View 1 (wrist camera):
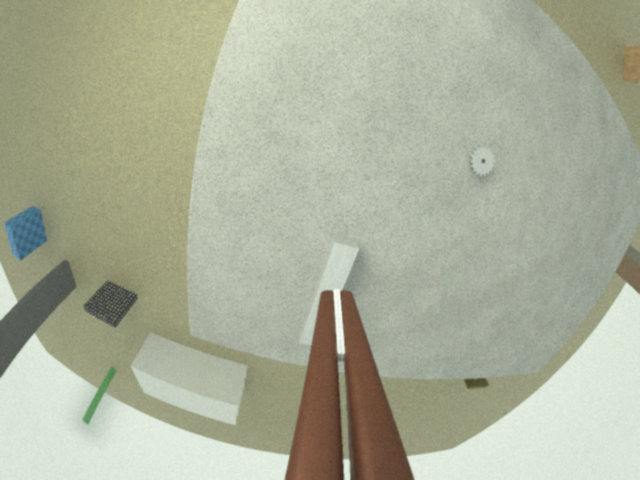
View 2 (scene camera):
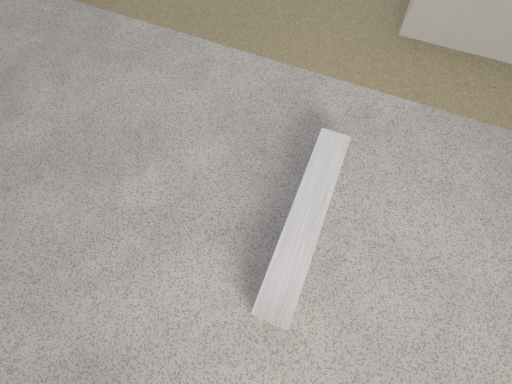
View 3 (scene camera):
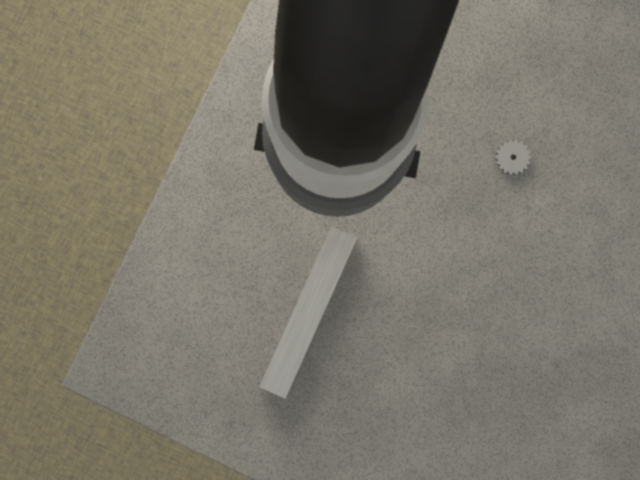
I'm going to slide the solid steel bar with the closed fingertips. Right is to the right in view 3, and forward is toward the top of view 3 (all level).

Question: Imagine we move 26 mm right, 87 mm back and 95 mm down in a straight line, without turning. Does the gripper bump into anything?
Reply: No.
